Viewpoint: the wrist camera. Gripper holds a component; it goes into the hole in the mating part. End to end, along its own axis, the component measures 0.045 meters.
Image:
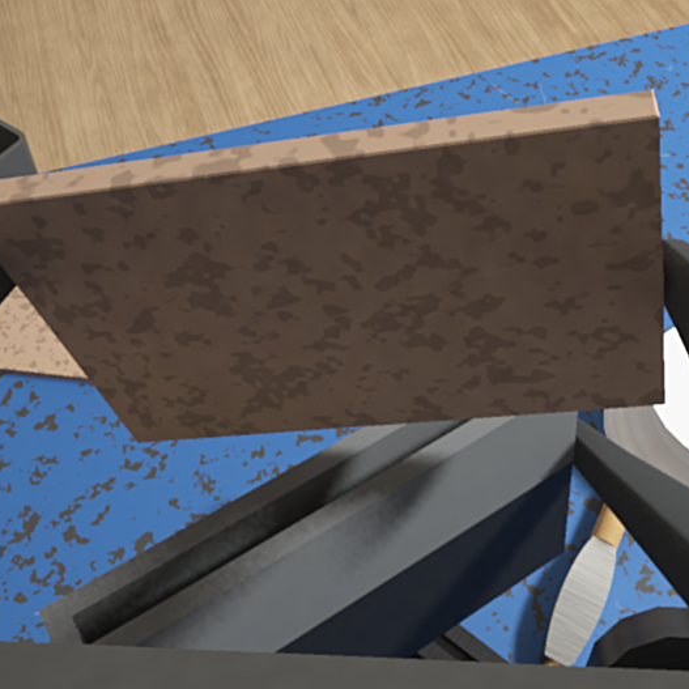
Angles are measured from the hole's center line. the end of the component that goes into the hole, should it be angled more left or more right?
left
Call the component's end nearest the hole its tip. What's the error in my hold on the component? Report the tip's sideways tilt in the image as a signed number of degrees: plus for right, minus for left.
9°
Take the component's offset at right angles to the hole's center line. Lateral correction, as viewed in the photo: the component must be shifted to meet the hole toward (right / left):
Left
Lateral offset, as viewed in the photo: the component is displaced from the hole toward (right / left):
Right
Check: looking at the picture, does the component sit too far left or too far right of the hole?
Too far right
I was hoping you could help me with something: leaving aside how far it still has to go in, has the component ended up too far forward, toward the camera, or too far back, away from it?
back
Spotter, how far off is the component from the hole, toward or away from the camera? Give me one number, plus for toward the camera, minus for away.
-4.1 mm
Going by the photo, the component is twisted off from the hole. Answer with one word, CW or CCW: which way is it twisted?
CW
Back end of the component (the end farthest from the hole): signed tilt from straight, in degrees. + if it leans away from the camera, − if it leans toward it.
-5°
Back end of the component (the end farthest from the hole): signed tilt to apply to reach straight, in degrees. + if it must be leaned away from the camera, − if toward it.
5°
